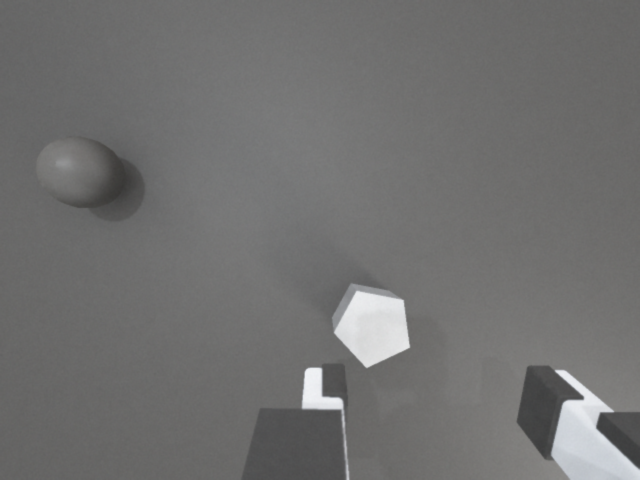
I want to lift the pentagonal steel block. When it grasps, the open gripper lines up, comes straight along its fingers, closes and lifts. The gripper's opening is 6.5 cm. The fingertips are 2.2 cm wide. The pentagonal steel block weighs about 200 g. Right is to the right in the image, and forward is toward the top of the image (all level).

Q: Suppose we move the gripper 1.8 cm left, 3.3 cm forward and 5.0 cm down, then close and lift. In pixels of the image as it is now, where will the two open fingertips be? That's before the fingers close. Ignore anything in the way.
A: (305, 284) and (425, 285)

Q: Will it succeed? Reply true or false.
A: true
